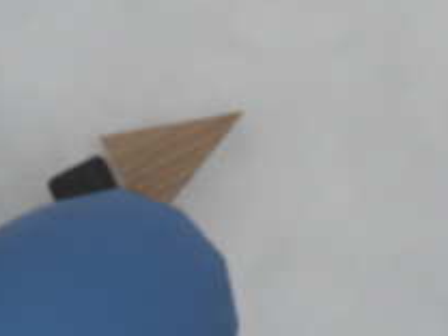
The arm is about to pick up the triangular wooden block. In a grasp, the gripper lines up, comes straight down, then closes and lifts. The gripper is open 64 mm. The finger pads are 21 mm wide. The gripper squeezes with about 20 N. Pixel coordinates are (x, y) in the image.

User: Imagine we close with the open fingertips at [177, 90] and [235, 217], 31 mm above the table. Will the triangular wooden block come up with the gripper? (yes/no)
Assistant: no
